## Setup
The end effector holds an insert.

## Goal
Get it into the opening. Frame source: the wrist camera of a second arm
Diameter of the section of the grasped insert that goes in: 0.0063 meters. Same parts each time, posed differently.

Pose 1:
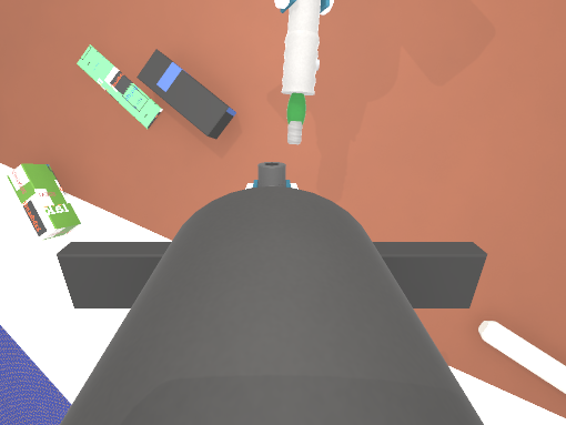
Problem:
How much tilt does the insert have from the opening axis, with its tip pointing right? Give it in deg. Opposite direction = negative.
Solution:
-4
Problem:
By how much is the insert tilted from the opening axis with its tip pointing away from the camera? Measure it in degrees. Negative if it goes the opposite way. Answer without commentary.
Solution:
-2

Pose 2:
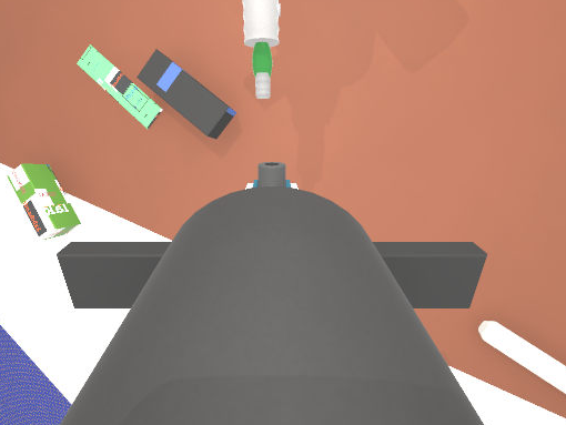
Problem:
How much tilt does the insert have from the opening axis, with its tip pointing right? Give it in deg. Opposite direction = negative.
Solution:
1
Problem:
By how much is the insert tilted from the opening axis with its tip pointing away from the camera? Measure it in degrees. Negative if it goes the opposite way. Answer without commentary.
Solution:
-1

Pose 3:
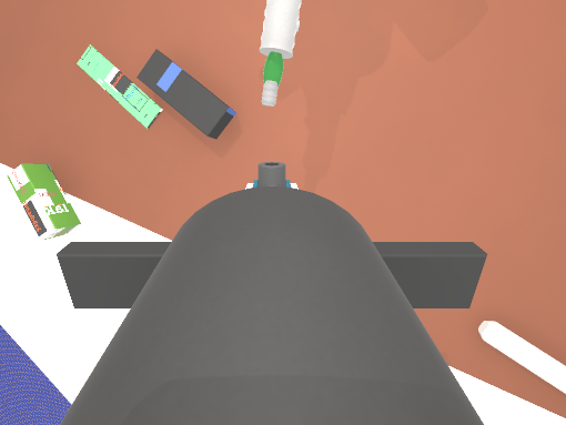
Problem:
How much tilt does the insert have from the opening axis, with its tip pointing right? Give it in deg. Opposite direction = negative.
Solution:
-9
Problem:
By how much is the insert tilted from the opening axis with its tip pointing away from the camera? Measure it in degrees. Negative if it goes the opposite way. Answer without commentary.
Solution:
-3

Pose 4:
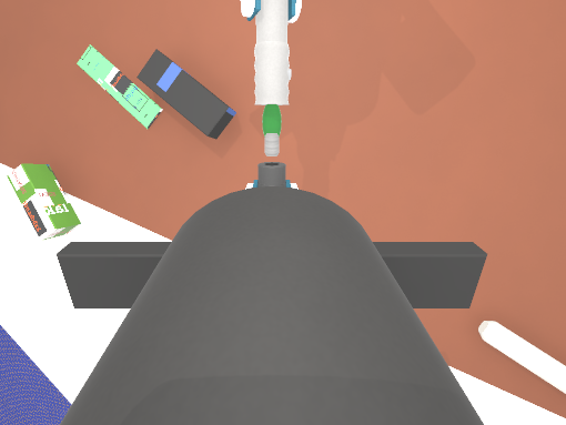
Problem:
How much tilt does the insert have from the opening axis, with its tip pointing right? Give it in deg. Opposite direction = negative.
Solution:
0
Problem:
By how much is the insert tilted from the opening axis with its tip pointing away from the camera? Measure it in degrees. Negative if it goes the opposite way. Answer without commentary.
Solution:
0

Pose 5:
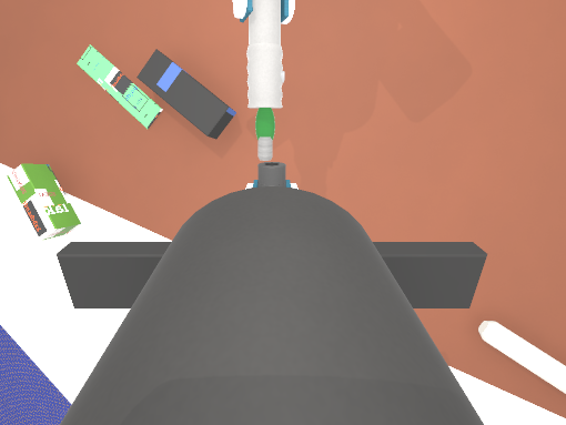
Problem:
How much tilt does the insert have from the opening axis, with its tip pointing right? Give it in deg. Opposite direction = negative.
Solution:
0
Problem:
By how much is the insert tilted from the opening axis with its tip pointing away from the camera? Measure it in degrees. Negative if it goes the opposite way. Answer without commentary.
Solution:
0

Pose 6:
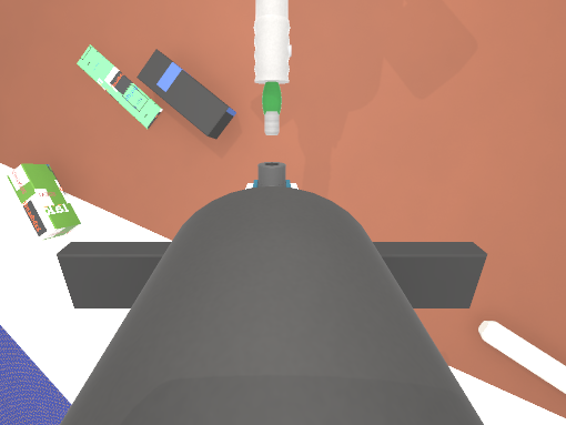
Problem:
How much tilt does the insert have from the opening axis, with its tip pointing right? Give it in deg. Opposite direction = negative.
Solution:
0
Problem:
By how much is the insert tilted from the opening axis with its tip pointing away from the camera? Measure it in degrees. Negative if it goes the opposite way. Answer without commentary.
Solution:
0

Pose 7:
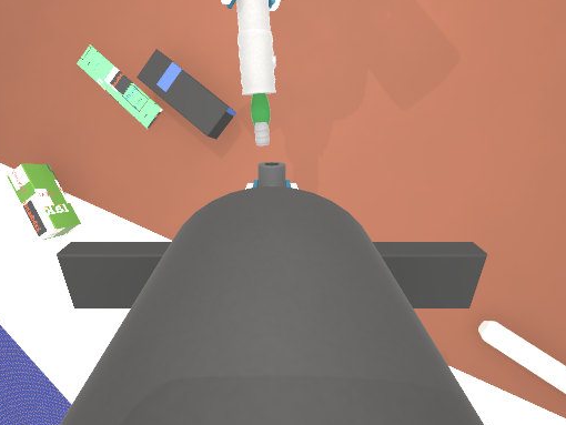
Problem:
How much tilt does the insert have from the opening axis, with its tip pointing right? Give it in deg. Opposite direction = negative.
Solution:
4
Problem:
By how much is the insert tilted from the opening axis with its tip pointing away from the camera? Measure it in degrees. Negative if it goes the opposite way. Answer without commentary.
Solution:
1

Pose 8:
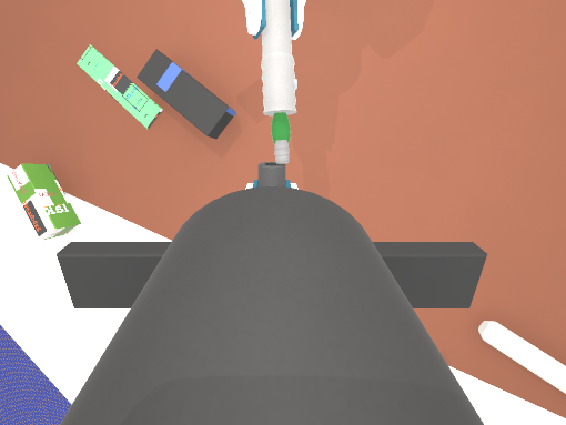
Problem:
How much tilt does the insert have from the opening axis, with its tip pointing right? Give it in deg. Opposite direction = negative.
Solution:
3
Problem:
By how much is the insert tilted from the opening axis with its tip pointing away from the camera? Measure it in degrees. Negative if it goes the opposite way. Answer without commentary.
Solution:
-9
